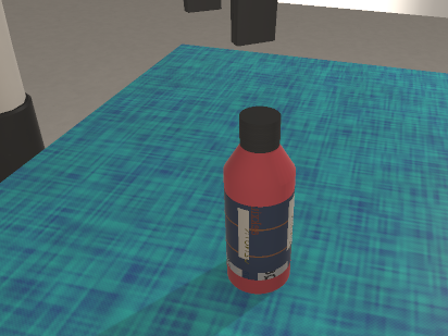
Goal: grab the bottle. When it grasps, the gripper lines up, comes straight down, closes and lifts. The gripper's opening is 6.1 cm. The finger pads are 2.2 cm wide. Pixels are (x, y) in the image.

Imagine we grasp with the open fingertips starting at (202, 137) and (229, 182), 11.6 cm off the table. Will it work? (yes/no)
no
